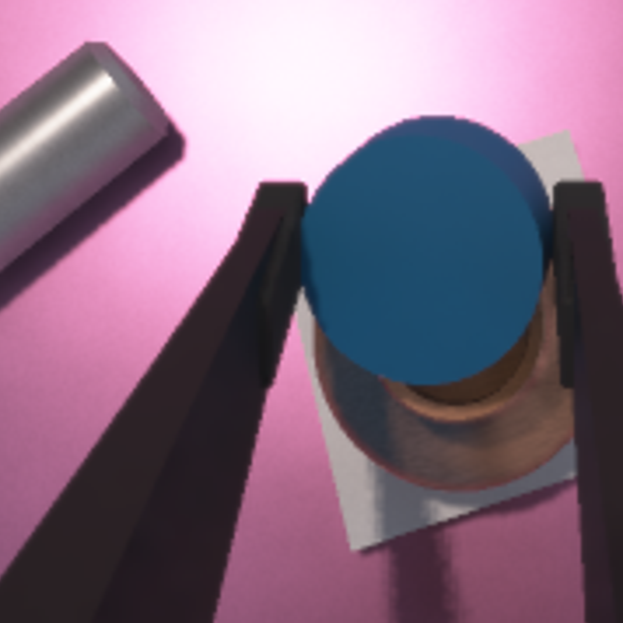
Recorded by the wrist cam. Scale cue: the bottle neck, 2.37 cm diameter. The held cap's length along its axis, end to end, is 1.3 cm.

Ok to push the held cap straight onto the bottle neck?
Not yet. Tilt the held cap's tail end 8 deg to the right and 20 deg toward the top of the picture, pivoting on its leading end. Move the held cap 1.9 mm to the right and 11.6 mm toward the bottom of the picture. Then slide it straight on.
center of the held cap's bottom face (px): (440, 229)
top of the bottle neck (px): (455, 325)
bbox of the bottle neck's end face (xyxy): [369, 236, 542, 419]
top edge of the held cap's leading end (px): (434, 114)
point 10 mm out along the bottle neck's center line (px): (452, 324)
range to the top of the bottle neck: 18.2 cm
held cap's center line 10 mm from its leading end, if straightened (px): (436, 222)
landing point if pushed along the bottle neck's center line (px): (443, 234)
